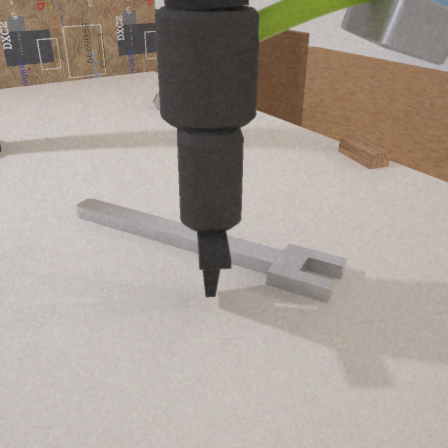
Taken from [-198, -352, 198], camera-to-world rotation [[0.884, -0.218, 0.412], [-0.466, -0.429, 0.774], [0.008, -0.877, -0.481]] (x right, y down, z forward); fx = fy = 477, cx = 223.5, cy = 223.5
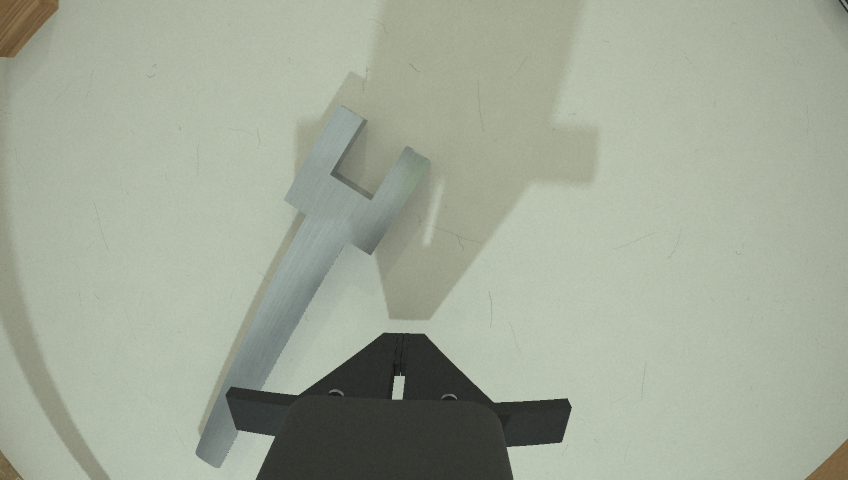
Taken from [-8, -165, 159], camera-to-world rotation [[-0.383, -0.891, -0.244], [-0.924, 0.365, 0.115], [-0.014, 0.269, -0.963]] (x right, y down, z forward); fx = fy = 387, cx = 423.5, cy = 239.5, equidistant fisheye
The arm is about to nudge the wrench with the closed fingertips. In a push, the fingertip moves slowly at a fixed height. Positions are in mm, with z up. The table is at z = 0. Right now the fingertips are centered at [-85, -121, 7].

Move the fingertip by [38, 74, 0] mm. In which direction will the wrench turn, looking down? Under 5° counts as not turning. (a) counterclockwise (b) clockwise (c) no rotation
a
